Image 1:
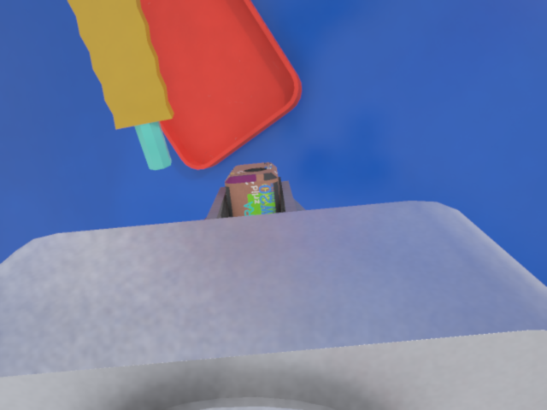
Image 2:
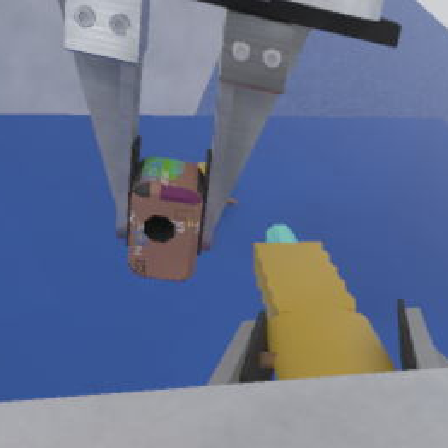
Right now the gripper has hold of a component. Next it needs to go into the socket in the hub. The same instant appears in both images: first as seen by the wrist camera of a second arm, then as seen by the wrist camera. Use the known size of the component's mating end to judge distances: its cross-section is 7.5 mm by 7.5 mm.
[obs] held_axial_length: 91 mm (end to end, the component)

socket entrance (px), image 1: (255, 169)
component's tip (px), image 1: (160, 165)
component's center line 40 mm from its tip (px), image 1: (119, 41)
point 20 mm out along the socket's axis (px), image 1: (249, 114)
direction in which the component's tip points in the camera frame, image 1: [0.15, 0.87, 0.48]
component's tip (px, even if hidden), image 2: (279, 237)
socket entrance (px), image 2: (159, 229)
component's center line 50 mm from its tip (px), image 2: (311, 313)
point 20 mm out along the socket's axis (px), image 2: (152, 269)
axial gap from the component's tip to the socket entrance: 5.7 mm
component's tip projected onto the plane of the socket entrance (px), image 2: (278, 226)
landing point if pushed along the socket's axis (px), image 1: (163, 181)
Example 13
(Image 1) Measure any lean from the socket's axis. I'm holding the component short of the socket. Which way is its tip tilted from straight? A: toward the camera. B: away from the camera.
B
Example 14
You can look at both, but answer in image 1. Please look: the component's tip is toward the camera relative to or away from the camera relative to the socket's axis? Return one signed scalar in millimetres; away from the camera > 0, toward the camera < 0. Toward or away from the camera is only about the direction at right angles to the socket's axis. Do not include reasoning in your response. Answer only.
-0.5
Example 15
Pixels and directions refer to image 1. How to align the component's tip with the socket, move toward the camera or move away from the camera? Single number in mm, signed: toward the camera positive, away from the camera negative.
-0.5
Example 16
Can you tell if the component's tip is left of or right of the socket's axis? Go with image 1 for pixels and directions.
left
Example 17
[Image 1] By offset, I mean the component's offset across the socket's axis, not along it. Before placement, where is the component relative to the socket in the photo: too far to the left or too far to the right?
It's too far to the left.
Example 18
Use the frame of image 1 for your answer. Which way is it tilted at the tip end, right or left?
right
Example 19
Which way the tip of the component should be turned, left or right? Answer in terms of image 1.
It should be turned to the left.
